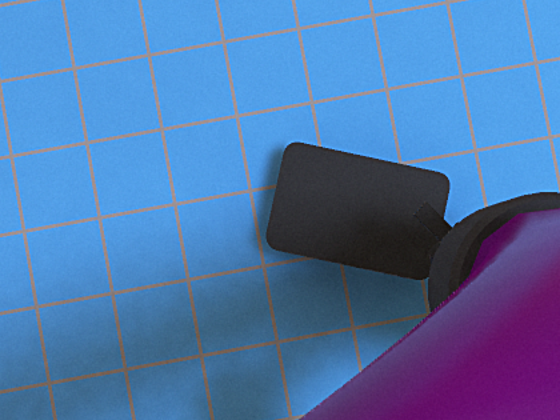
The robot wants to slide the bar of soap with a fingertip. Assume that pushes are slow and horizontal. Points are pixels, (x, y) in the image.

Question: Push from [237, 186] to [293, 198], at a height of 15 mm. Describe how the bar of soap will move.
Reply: It slides along with almost no turn.
